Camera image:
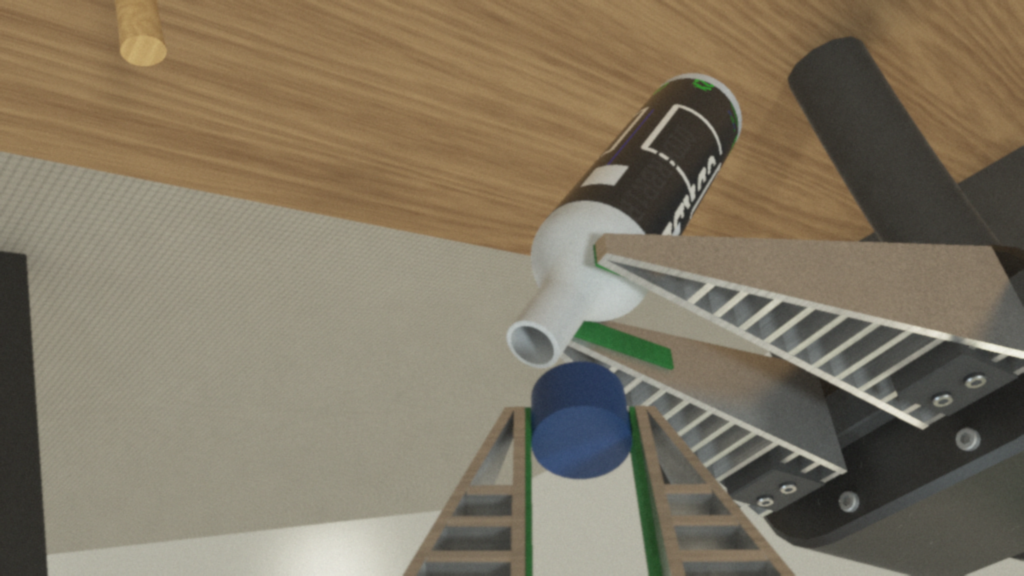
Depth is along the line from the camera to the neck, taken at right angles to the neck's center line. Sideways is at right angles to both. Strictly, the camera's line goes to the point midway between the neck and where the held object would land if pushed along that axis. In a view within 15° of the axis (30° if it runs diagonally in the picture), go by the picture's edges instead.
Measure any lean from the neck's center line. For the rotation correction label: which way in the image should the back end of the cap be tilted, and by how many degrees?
Left, 22°
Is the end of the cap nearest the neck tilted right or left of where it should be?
left
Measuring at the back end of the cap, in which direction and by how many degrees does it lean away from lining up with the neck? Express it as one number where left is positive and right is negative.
-22°
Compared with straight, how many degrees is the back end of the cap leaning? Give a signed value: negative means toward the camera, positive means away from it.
-13°
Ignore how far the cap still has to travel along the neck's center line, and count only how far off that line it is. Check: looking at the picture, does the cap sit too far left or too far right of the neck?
Too far right
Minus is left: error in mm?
12 mm
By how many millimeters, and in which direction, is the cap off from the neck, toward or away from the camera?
8 mm toward the camera
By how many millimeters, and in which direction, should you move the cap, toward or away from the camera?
8 mm away from the camera
